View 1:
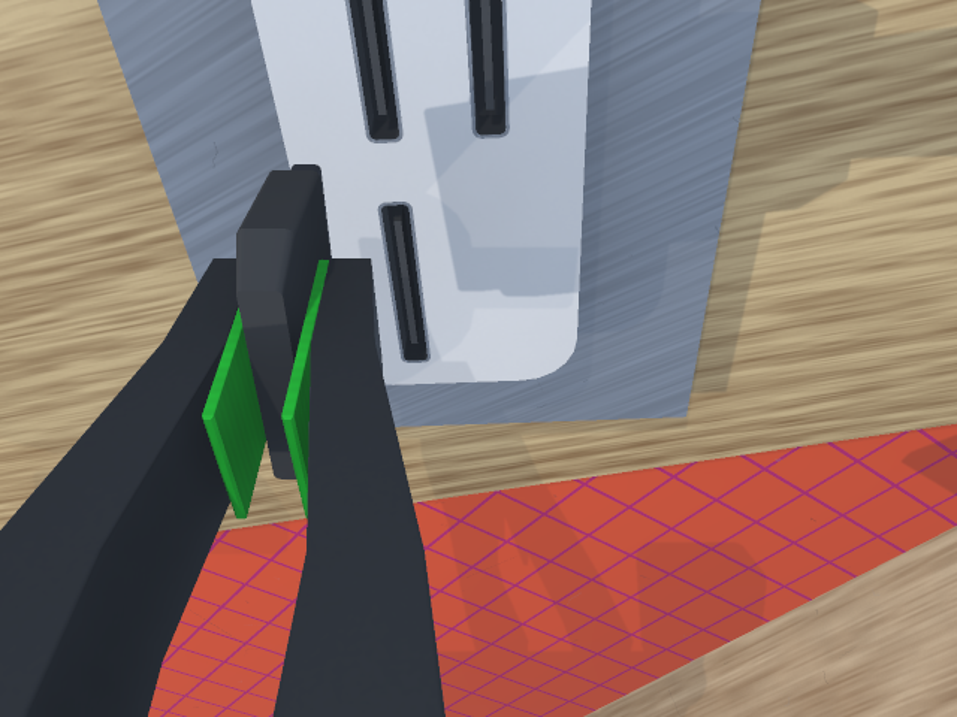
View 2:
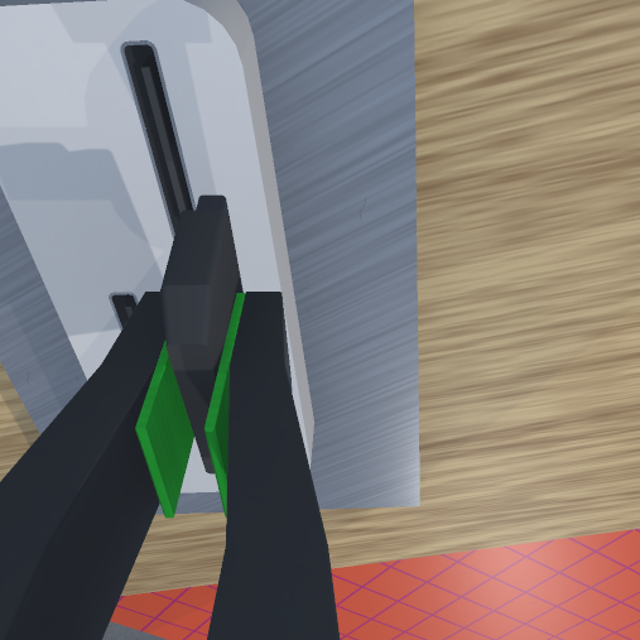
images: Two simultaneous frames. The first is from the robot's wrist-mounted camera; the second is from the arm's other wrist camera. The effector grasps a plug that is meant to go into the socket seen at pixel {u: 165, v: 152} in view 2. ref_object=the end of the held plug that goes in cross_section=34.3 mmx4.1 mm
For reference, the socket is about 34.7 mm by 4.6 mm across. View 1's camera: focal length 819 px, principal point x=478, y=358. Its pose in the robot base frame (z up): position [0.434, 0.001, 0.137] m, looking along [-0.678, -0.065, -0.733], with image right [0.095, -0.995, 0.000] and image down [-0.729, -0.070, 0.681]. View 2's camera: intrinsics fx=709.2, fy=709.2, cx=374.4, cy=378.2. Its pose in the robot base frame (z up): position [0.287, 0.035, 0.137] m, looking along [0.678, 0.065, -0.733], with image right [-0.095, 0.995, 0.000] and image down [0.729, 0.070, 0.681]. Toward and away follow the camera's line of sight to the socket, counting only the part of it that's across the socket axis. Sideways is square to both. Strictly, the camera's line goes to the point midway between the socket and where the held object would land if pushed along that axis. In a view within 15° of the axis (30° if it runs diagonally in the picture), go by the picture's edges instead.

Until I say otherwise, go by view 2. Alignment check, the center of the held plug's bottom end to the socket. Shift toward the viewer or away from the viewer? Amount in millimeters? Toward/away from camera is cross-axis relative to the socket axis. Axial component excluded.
toward, 9.1 mm
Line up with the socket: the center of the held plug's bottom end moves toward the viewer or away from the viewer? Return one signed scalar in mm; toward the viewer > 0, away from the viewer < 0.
9.1
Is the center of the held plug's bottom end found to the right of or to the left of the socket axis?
right
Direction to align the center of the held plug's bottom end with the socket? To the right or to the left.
left
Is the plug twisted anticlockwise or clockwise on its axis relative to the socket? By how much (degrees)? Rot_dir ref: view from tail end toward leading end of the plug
clockwise, 3 deg
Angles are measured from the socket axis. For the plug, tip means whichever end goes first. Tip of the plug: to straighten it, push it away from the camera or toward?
Away
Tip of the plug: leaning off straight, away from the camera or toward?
Toward
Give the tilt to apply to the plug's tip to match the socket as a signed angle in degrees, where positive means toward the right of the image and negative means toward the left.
+4°
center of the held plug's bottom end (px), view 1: x=320, y=271
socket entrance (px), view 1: x=406, y=289
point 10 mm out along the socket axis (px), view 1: x=402, y=325
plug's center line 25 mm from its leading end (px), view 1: x=284, y=372
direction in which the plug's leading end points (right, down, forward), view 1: [0.02, -0.60, 0.80]
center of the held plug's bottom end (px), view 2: x=229, y=280
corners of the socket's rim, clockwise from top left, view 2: x=122, y=45, x=151, y=44, x=200, y=239, x=176, y=240
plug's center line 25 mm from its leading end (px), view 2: x=210, y=393
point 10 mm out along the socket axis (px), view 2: x=152, y=180
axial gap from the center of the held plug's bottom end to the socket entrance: 15.5 mm
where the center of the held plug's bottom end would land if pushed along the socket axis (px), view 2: x=241, y=231
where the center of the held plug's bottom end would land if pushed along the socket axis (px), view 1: x=333, y=214
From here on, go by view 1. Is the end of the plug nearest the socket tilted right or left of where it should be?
right
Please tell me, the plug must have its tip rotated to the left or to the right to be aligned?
To the left.
